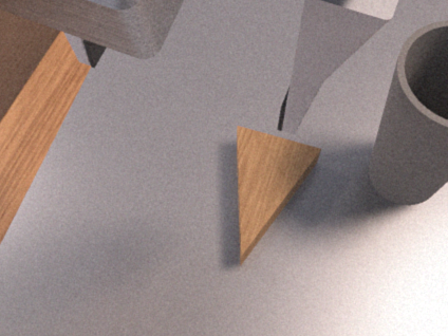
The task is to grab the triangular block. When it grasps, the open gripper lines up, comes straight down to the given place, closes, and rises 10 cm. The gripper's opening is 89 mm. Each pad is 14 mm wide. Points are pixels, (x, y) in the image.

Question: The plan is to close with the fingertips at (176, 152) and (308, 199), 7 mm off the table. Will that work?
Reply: Yes.
